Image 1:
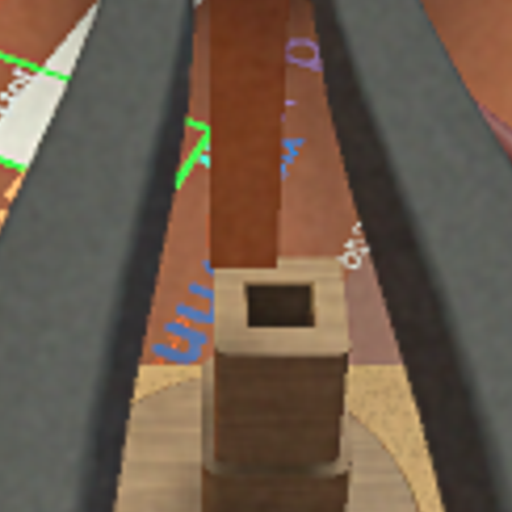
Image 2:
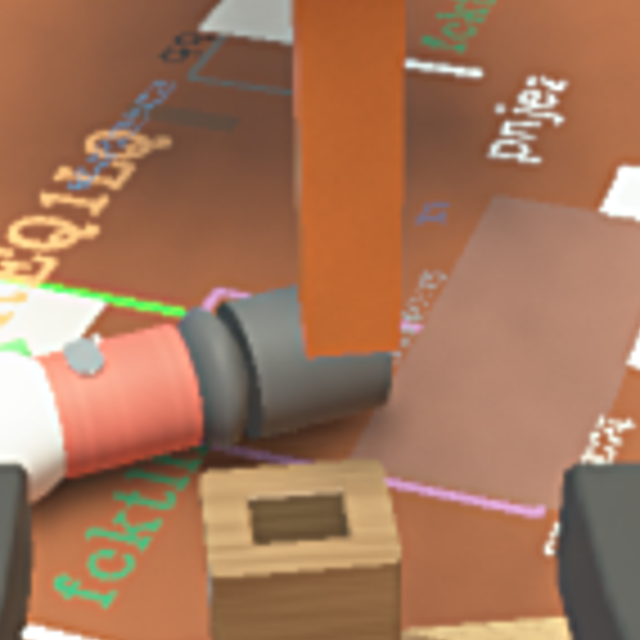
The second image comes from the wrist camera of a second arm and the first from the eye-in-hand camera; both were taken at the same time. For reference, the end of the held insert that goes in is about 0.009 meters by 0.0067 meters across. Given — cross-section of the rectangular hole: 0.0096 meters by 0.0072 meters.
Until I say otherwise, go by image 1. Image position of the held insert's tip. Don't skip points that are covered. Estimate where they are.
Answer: (242, 249)
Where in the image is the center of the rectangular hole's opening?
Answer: (280, 303)
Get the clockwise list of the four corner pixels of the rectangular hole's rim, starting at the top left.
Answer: (246, 283), (311, 283), (314, 325), (247, 325)
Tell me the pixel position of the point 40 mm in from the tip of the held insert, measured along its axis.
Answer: (248, 12)
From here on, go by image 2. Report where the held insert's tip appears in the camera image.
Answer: (348, 332)
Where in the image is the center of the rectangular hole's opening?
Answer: (298, 516)
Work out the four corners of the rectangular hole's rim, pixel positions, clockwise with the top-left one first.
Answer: (247, 497), (341, 489), (350, 535), (253, 543)
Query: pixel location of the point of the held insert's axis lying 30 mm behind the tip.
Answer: (347, 62)
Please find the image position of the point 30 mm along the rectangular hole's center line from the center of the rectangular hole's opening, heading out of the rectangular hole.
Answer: (290, 264)
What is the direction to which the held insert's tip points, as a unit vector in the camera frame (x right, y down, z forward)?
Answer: [0.04, 0.75, 0.66]
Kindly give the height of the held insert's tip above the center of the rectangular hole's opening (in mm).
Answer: 18.2 mm
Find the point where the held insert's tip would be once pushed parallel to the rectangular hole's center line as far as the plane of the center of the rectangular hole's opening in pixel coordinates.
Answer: (350, 478)
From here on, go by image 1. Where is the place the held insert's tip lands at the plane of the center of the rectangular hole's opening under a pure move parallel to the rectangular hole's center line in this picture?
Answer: (240, 334)
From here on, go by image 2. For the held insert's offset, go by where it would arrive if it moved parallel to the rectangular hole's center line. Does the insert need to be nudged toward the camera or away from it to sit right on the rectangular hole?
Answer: Toward it
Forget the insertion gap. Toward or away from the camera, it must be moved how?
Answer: Toward the camera
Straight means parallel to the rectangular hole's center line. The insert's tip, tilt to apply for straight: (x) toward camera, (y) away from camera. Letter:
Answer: x
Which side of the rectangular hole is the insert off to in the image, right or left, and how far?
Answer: Right, 5.3 mm
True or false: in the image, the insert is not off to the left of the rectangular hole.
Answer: True
